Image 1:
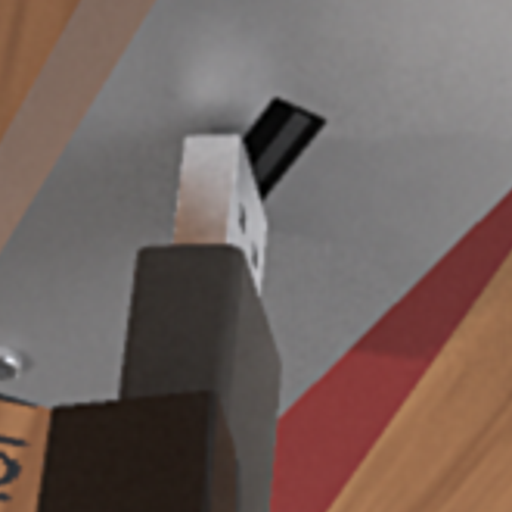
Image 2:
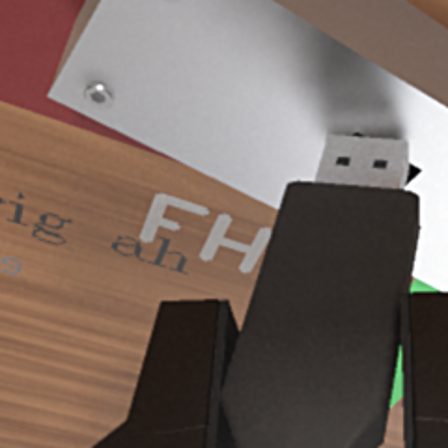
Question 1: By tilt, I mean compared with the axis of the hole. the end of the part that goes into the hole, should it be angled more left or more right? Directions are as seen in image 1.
left
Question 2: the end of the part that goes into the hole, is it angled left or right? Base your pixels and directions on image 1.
right
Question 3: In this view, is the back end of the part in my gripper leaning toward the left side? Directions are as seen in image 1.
Yes
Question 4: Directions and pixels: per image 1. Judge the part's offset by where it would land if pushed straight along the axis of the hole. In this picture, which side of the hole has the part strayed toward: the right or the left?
It has strayed toward the left.
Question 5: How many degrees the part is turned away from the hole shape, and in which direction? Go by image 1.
38.3° counterclockwise
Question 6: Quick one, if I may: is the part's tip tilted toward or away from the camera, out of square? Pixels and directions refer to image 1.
Toward
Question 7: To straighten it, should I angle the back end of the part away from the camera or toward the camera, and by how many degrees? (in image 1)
Toward the camera, 6.3 degrees
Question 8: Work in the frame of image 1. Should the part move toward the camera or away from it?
toward
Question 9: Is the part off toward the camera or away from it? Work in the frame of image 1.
away
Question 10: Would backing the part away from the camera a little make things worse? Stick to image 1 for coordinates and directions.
Yes
